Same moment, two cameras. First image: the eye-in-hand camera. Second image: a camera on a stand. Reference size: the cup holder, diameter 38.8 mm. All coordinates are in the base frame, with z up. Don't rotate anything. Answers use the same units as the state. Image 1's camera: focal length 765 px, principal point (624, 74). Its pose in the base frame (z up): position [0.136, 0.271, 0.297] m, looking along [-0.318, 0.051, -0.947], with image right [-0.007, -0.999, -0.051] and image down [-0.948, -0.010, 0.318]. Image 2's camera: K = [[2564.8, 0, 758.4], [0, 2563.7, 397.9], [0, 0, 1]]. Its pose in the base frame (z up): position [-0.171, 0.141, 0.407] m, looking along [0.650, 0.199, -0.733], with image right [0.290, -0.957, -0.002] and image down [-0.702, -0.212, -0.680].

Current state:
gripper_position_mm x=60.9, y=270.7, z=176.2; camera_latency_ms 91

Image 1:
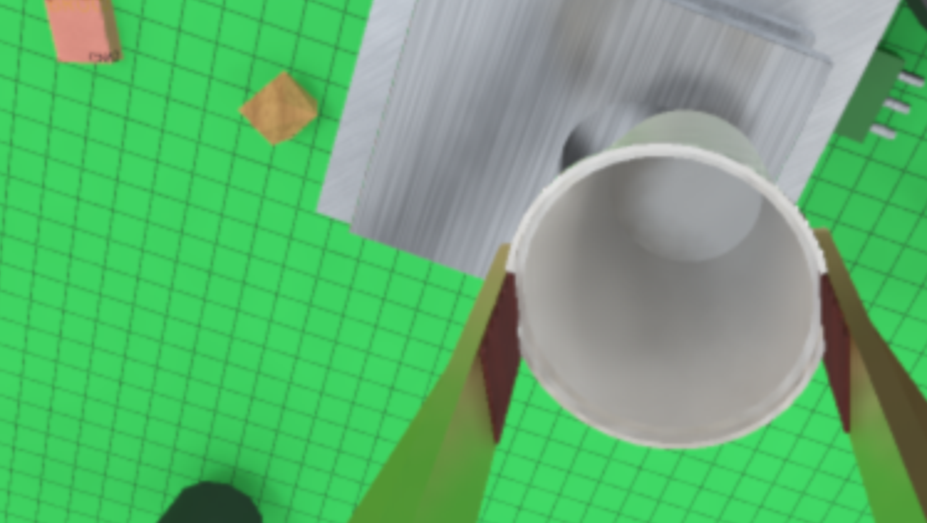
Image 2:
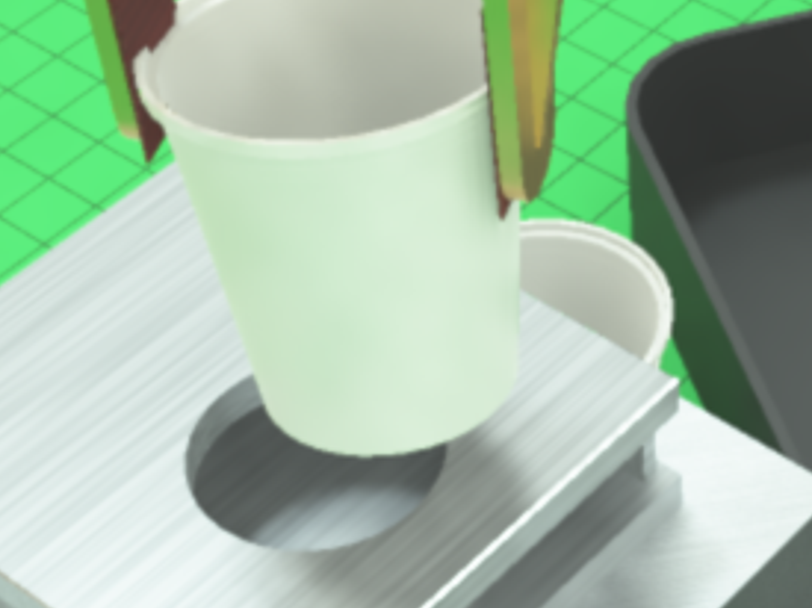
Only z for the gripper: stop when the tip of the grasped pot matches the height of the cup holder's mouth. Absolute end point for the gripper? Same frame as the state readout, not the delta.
x=60.9, y=270.7, z=160.7

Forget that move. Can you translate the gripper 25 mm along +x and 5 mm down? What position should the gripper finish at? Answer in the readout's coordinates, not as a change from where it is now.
x=85.9, y=270.7, z=171.2
